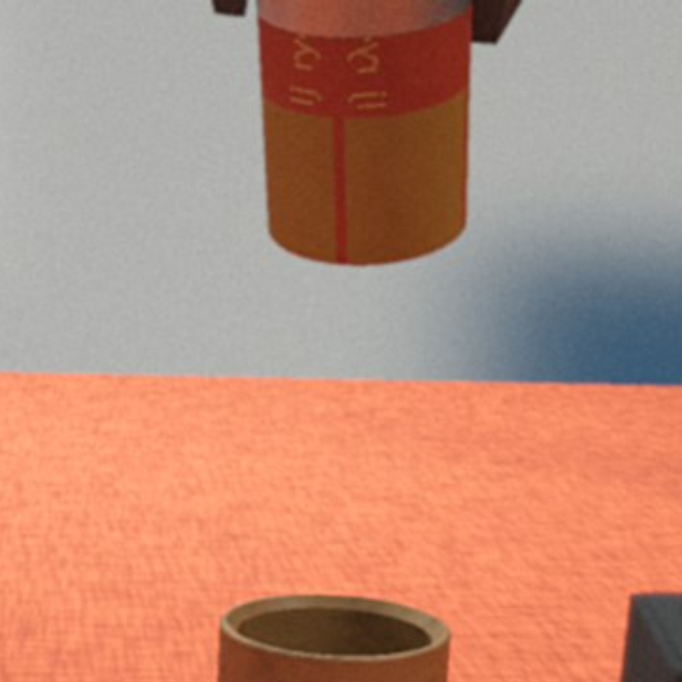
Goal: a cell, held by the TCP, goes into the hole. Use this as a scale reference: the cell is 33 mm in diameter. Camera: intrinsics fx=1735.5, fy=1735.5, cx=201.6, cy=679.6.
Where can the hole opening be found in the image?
(334, 623)
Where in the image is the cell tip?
(366, 224)
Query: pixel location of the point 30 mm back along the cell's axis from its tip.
(364, 41)
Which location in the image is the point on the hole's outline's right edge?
(432, 629)
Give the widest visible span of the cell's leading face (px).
198 px
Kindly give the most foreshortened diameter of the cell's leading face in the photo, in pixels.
83 px
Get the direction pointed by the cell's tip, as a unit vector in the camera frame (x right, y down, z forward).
[0.07, 0.78, 0.62]
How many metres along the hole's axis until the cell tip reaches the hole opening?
0.069 m
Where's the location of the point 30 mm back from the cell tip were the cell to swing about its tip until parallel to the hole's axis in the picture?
(378, 31)
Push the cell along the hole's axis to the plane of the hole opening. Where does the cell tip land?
(342, 623)
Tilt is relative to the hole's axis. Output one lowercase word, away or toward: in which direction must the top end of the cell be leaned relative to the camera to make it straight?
away
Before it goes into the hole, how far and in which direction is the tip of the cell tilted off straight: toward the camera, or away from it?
21° away from the camera
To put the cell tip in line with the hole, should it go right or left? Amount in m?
Left, 0.001 m
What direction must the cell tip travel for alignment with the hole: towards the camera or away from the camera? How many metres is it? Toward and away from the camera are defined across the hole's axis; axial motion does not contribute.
Towards, 0.001 m
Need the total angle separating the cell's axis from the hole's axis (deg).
21°
